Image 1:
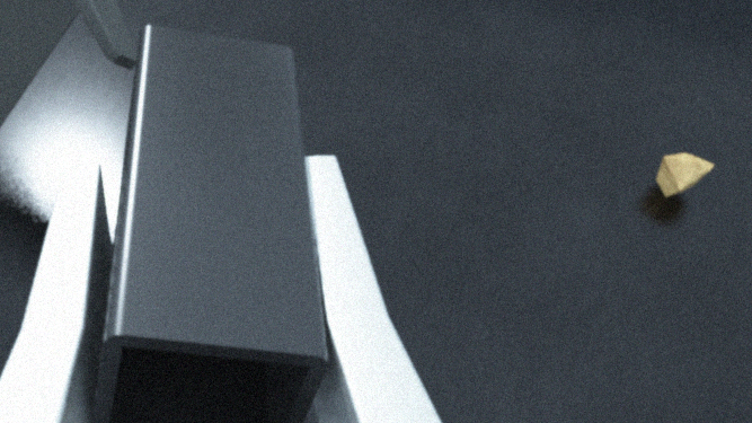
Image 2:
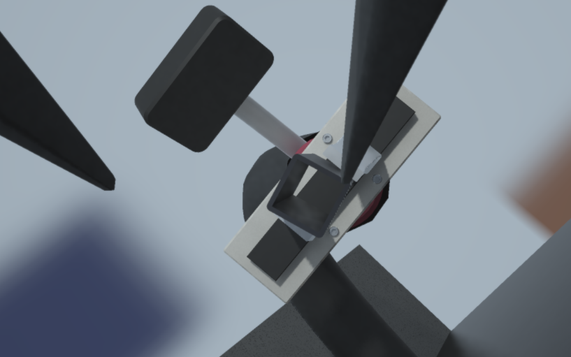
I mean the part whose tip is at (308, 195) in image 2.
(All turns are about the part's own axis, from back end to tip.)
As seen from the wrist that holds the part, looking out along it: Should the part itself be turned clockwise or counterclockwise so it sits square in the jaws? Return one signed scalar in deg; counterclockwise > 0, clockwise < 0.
+11

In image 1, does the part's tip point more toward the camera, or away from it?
away

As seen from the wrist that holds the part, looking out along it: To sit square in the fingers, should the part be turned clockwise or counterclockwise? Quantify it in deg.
11° counterclockwise
